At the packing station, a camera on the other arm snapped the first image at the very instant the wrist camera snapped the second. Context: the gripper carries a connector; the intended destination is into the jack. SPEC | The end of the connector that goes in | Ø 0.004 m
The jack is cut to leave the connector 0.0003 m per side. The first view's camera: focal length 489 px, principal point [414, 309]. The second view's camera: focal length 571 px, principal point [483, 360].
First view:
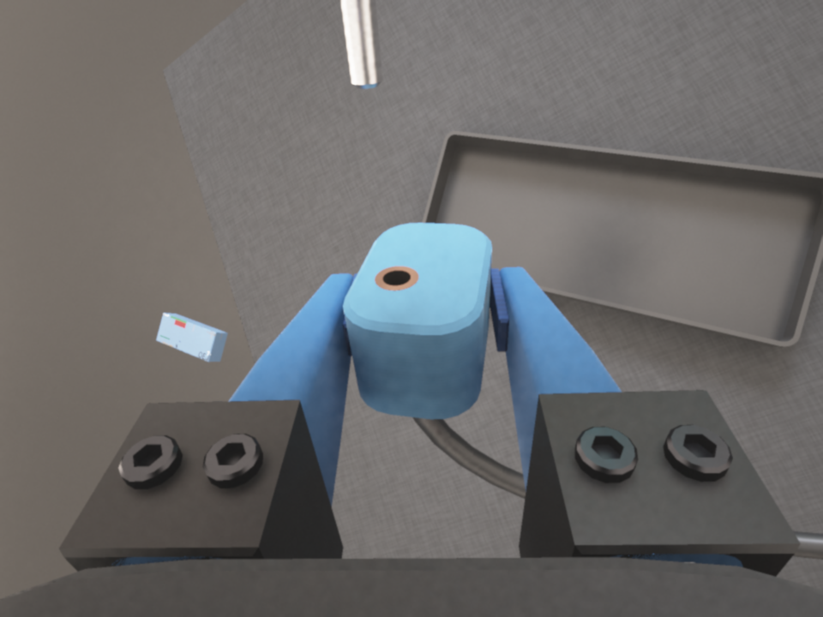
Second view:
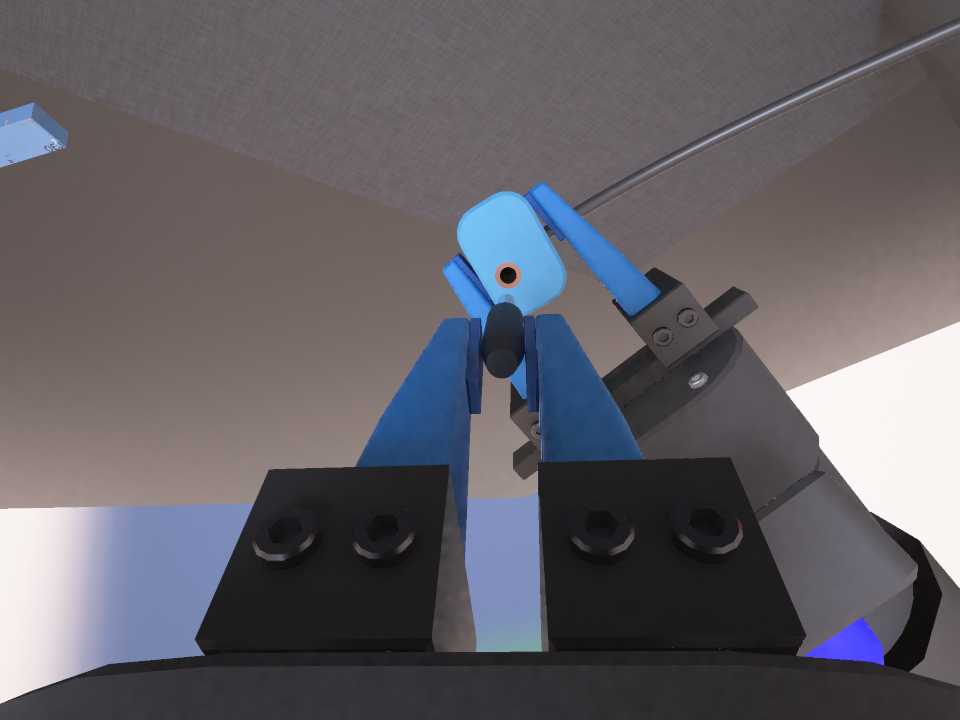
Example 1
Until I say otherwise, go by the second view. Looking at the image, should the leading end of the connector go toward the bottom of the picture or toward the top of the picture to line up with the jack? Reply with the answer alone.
Up
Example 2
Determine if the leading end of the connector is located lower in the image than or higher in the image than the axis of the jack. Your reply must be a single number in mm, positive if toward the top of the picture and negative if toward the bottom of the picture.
-1.7
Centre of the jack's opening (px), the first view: [396, 278]
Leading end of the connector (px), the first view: [367, 85]
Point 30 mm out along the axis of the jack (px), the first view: [376, 79]
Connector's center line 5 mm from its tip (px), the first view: [362, 40]
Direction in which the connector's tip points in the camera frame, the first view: [0.06, 0.80, 0.60]
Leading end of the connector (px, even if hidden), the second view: [506, 302]
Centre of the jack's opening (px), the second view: [508, 275]
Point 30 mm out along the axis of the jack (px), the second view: [506, 295]
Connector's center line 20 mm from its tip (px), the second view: [504, 322]
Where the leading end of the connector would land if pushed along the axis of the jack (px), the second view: [507, 281]
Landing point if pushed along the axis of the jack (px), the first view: [389, 282]
